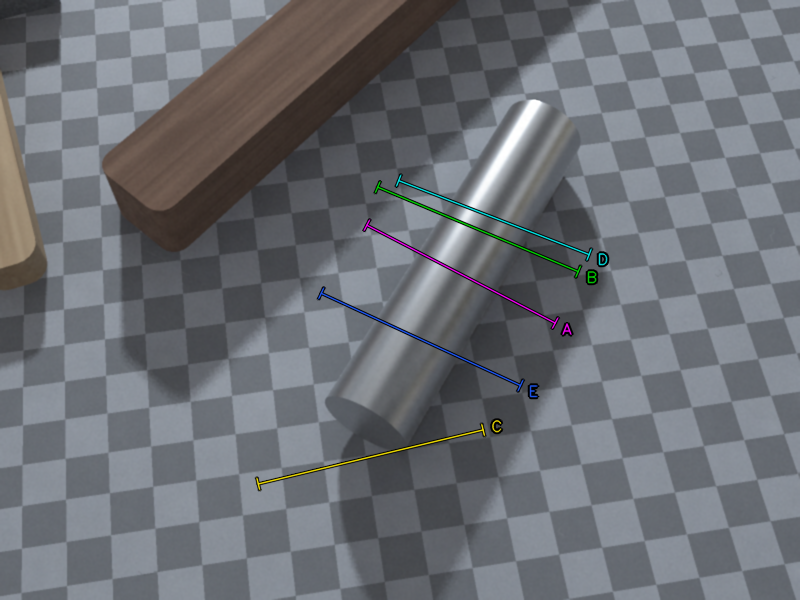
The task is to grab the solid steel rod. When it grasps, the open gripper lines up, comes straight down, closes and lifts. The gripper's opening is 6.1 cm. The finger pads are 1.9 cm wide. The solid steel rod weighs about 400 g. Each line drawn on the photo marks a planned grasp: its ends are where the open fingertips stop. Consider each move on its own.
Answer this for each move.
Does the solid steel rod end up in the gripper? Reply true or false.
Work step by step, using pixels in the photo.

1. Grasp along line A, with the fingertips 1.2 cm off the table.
Open fingertips: [366, 225] and [555, 323]
Way in: clear.
The fingers overlap it by 1.3 cm from their tips.
Width at the pads: 2.4 cm
Once gripped, the pads press on it head-on.
Weight: about 400 g
Center of mass: [460, 266], 0.2 cm horizontally from the middle of where it's gripped
The pads can hold that.
Answer: true

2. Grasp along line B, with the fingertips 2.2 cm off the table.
Open fingertips: [377, 187] and [578, 271]
Way in: clear.
The fingers overlap it by 0.2 cm from their tips.
They meet a corner or a slope.
That's too steep for friction to hold.
Answer: false

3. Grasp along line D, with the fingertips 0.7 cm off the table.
Open fingertips: [398, 180] and [589, 254]
Way in: clear.
The fingers overlap it by 1.8 cm from their tips.
Width at the pads: 2.5 cm
Once gripped, the pads press on it head-on.
Weight: about 400 g
Center of mass: [460, 266], 2.2 cm horizontally from the middle of where it's gripped
The pads can hold that.
Answer: true
